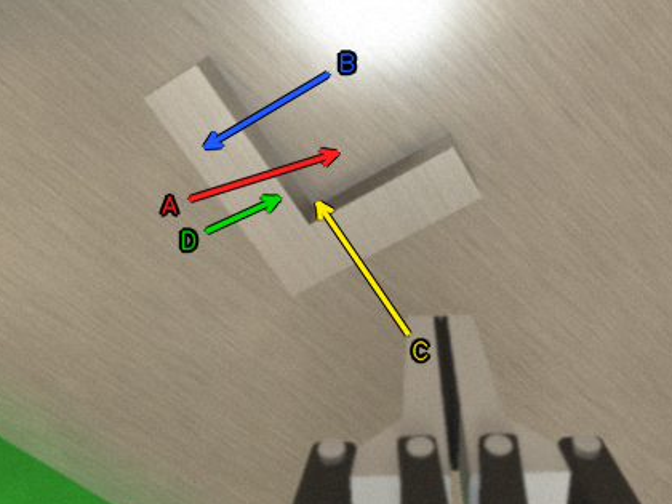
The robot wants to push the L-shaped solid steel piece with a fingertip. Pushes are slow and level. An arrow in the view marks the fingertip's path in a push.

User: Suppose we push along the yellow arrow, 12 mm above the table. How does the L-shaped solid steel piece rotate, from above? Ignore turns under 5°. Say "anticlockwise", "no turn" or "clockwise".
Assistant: no turn
